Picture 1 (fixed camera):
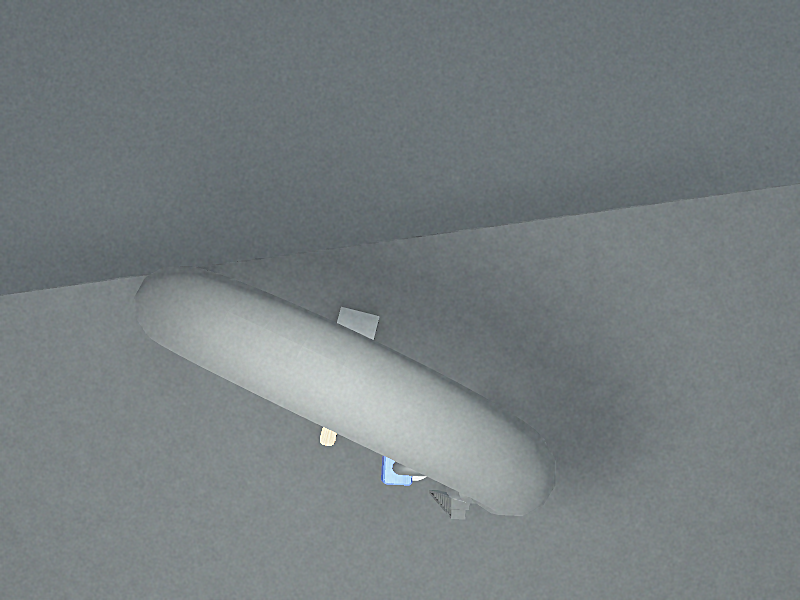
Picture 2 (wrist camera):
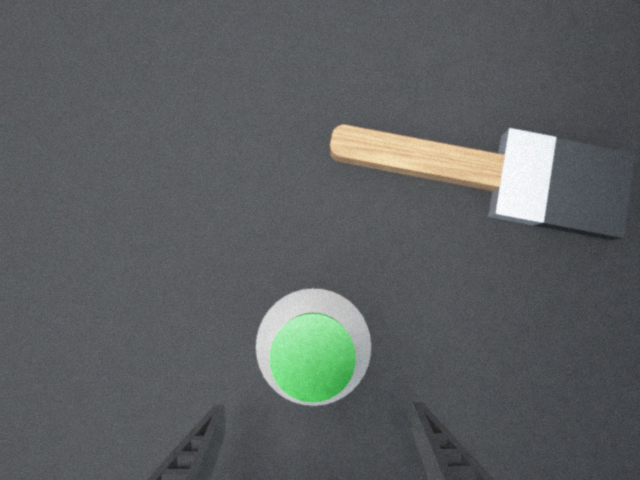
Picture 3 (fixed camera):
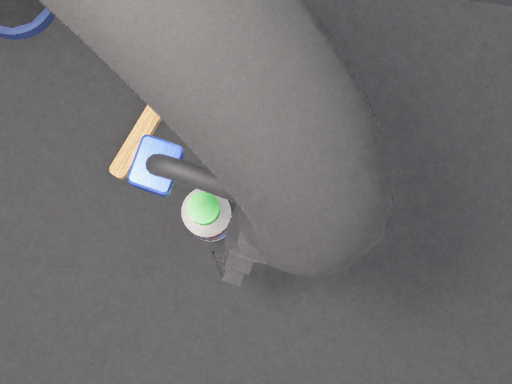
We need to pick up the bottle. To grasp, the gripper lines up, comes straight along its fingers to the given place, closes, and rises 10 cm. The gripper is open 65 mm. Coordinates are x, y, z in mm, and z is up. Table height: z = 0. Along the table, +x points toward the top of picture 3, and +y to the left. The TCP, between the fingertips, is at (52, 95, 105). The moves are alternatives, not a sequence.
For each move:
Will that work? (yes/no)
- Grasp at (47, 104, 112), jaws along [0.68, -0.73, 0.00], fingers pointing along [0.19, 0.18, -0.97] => no
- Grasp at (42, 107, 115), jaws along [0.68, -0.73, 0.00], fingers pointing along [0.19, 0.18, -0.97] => no
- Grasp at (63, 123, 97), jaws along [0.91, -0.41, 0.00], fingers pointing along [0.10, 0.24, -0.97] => yes
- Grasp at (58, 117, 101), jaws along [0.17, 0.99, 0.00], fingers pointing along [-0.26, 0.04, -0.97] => yes
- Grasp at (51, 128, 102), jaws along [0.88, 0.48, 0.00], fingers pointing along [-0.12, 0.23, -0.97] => yes
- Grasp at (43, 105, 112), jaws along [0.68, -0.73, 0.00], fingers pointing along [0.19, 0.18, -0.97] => no
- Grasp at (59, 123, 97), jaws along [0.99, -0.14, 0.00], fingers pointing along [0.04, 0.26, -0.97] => yes
